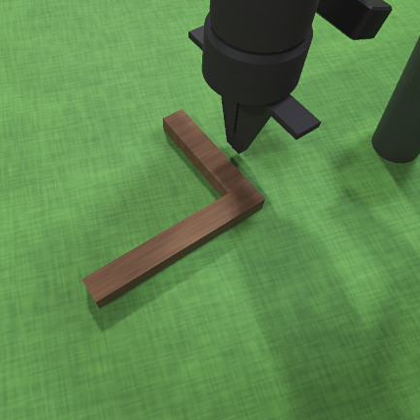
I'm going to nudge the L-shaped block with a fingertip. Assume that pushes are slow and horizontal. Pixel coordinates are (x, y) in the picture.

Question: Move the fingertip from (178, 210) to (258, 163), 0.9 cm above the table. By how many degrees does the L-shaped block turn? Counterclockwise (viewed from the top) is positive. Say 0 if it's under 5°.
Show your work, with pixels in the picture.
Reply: In the picture, it goes mostly right.
The center of mass is at (188, 204).
The push's line passes through the center of mass.
Pushing right, through the center of mass, slides it with almost no turn.
Answer: 0
